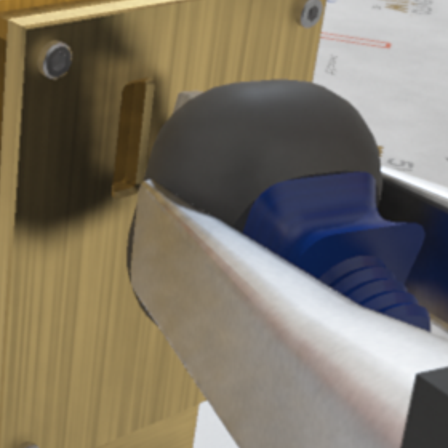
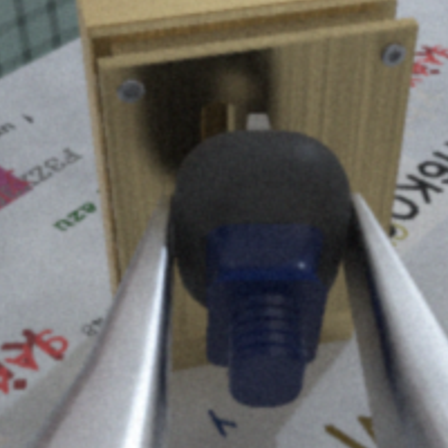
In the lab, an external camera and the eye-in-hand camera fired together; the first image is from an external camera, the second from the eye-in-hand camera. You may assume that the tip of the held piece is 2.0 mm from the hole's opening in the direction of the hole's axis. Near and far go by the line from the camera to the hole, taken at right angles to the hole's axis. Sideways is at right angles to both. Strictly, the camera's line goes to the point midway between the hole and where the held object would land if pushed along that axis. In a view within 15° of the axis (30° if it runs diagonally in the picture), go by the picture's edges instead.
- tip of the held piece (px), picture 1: (177, 130)
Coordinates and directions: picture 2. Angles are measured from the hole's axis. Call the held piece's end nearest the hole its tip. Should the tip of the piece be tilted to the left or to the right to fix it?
The tip should be tilted to the left.
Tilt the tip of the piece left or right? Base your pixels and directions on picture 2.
Left
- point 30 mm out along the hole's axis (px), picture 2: (254, 232)
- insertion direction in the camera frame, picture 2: [-0.21, -0.63, 0.74]
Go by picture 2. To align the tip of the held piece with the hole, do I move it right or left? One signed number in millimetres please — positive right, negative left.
-7.5
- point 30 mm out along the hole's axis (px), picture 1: (271, 210)
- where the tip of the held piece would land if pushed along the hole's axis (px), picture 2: (253, 133)
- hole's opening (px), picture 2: (218, 141)
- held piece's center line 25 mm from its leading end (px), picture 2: (260, 234)
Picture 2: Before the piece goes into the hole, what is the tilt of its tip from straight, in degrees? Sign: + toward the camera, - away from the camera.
+8°
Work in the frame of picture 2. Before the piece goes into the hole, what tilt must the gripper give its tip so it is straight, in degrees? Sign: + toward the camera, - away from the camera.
-8°
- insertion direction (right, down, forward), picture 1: [-0.63, -0.41, 0.65]
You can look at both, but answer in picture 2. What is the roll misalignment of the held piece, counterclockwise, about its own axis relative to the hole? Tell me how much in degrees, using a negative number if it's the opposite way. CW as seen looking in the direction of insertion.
0
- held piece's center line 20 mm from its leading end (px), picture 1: (240, 204)
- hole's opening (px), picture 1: (132, 139)
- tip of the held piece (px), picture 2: (255, 138)
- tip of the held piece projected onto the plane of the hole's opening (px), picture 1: (168, 125)
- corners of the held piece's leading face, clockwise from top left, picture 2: (248, 114), (266, 114), (262, 161), (245, 161)
